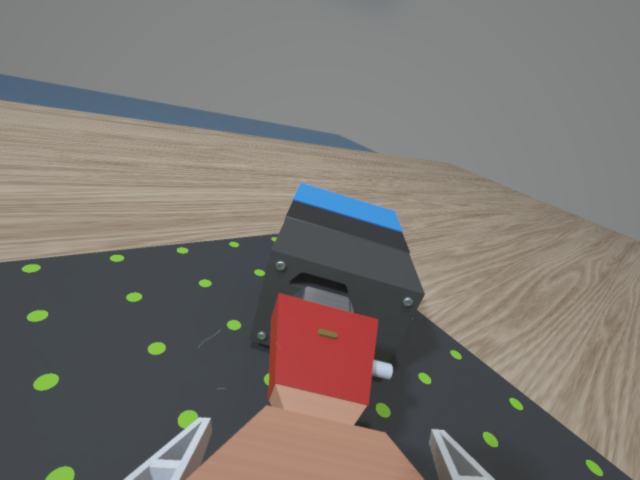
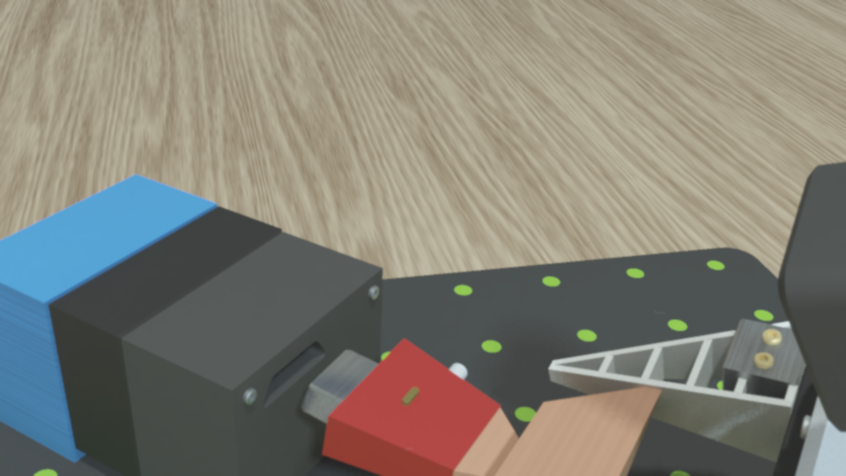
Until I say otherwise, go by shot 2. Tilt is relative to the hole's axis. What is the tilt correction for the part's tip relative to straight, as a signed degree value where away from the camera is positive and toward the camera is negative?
+7°

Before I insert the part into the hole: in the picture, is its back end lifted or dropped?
Dropped

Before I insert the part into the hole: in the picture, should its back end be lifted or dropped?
Lifted

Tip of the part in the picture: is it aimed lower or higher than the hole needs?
higher

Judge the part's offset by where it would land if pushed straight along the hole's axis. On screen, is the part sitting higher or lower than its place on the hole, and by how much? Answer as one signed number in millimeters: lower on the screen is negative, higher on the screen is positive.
+2.4 mm

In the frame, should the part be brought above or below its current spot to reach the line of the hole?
Below
